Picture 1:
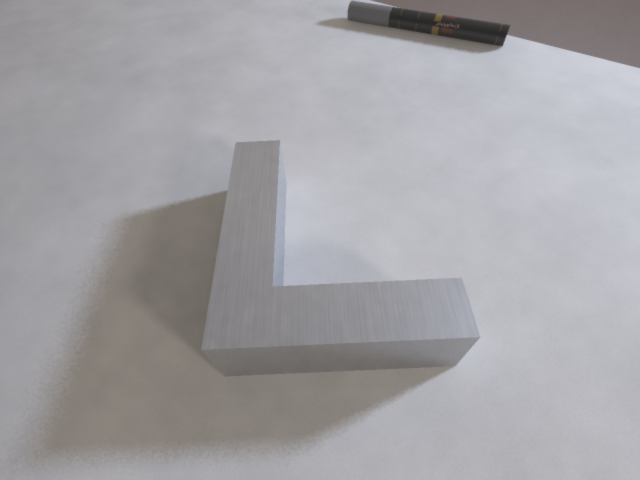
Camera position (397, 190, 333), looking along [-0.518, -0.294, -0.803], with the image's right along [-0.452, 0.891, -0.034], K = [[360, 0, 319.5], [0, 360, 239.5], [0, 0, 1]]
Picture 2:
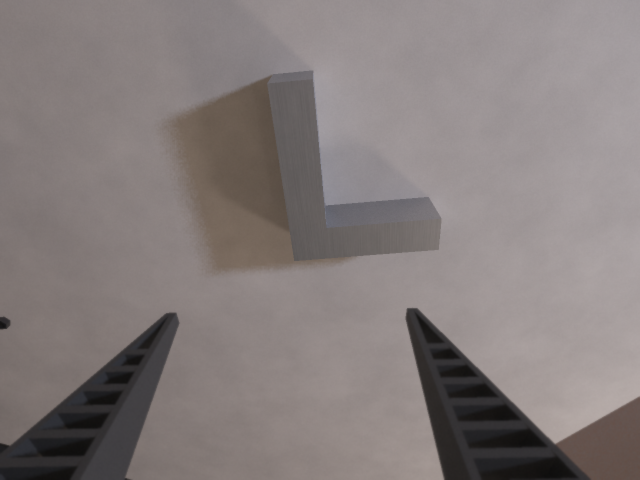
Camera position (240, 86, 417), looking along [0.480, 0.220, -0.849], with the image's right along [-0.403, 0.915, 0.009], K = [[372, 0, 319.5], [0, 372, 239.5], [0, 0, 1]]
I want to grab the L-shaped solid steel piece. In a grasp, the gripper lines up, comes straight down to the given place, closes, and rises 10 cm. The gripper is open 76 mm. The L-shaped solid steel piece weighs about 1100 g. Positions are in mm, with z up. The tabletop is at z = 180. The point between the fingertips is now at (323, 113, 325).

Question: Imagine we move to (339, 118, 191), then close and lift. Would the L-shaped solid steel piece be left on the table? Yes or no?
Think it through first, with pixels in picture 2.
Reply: Open fingertips: (244, 193) and (359, 191)
Their height above the table: 11 mm
Way in: clear.
The fingers overlap it by 21 mm from their tips.
Width at the pads: 23 mm
Once gripped, the pads press on it head-on.
Weight: about 1100 g
Center of mass: (335, 195), 19 mm horizontally from the middle of where it's gripped
The pads can hold that.
Answer: No

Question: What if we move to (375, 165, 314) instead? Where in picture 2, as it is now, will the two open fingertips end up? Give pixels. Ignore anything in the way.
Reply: (275, 411) and (442, 407)

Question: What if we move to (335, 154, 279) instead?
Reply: (288, 292) and (447, 289)
